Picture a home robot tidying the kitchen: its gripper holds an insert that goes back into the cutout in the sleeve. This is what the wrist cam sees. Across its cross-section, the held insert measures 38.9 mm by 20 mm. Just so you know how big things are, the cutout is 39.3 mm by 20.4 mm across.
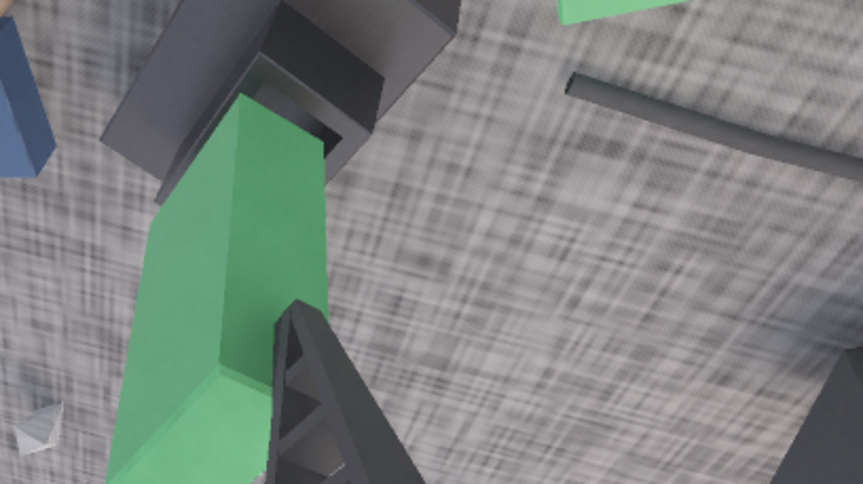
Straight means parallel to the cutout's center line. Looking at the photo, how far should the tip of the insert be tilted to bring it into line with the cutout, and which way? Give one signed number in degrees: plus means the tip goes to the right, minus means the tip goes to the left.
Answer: 10°
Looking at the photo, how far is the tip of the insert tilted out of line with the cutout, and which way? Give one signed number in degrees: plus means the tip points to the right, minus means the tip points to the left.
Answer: -10°
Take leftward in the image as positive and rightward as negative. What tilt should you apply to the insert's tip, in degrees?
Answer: -10°
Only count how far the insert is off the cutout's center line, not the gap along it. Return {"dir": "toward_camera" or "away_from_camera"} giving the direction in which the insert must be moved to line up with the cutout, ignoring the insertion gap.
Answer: {"dir": "away_from_camera"}
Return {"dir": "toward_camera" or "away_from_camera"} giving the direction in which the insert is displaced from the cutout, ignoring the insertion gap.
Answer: {"dir": "toward_camera"}
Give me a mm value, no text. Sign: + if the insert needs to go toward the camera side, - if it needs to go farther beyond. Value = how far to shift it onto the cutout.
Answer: -3
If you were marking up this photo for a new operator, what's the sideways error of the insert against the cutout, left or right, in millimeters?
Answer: Left, 4 mm
